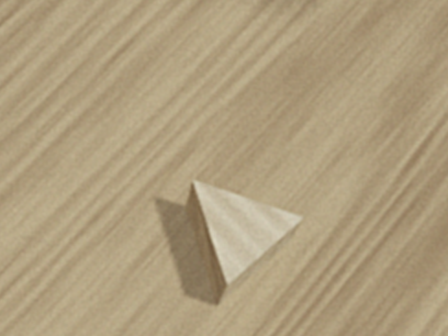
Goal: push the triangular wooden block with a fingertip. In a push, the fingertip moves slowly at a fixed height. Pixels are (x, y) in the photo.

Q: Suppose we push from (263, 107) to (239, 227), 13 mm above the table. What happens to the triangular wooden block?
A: It slides along with almost no turn.
